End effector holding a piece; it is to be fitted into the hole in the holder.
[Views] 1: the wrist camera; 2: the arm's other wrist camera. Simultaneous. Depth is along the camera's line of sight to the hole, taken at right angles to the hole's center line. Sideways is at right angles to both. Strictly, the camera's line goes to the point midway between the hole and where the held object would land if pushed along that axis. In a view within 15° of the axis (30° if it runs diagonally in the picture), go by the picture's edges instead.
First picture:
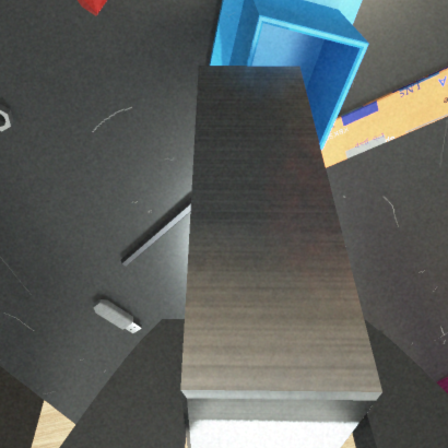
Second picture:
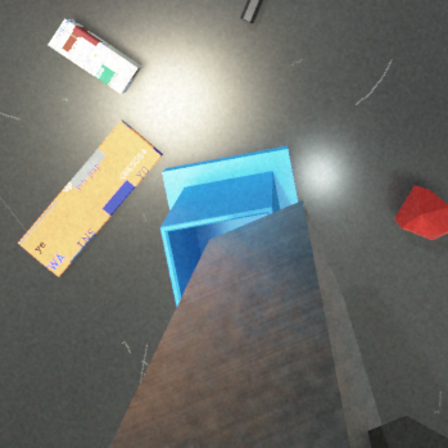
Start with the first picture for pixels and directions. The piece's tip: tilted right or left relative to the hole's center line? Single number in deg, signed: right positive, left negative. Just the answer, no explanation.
4
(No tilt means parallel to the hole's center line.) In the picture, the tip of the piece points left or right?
right
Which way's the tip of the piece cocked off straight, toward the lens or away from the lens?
Toward
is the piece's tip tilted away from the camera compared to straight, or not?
no
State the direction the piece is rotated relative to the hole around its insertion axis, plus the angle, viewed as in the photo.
counterclockwise, 12°
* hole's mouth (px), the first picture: [294, 90]
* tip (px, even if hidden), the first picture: [245, 112]
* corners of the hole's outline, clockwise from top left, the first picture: [263, 24], [360, 48], [320, 144], [235, 127]
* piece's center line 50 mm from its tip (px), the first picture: [251, 186]
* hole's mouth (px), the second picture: [226, 272]
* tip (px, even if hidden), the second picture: [275, 266]
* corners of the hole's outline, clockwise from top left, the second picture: [167, 232], [267, 214], [286, 312], [187, 329]
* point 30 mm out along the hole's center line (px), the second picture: [218, 311]
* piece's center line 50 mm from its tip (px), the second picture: [273, 327]
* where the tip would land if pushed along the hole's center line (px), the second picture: [275, 246]
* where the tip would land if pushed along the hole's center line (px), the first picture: [242, 96]
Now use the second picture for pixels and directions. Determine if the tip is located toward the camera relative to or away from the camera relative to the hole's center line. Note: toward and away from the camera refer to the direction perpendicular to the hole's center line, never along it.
toward
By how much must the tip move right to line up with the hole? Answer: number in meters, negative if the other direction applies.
-0.020
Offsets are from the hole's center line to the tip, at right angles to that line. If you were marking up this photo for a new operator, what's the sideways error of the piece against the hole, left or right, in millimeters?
Right, 20 mm
